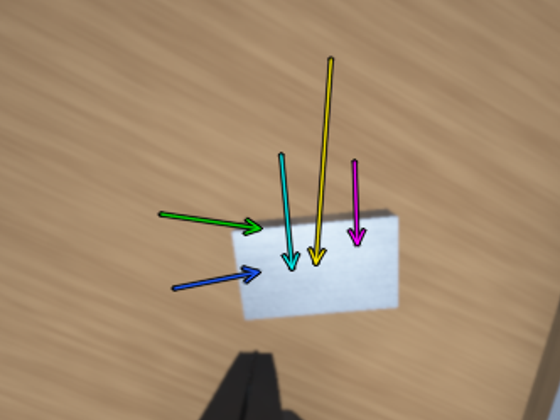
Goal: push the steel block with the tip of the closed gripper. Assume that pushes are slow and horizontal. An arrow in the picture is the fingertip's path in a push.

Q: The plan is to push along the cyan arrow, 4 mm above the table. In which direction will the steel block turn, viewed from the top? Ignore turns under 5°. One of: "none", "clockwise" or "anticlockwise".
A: anticlockwise
